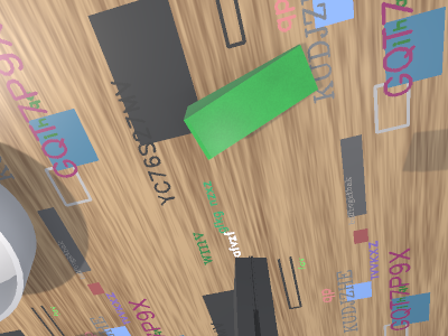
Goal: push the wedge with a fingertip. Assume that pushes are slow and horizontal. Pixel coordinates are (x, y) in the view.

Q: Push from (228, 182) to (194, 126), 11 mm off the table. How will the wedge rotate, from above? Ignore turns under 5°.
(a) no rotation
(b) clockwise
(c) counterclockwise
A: b
